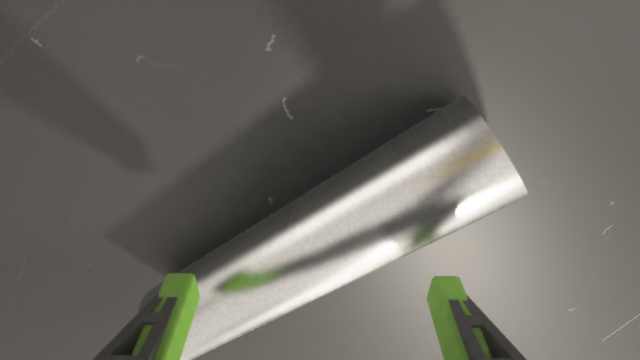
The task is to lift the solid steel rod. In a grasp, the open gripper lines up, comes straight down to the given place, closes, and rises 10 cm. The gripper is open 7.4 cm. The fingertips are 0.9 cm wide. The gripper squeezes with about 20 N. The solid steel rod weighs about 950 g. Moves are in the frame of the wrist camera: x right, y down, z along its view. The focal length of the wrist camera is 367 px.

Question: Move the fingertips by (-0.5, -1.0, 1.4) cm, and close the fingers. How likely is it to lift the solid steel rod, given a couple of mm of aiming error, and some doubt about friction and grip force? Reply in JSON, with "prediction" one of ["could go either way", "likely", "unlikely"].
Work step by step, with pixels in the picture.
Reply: Open fingertips: (196, 247) and (403, 249)
Their height above the table: 1.5 cm
Way in: clear.
The fingers overlap it by 1.9 cm from their tips.
They meet a corner or a slope.
That's too steep for friction to hold.
Answer: {"prediction": "unlikely"}

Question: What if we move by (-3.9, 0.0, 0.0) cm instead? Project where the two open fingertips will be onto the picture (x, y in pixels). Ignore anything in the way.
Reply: (76, 285) and (308, 287)
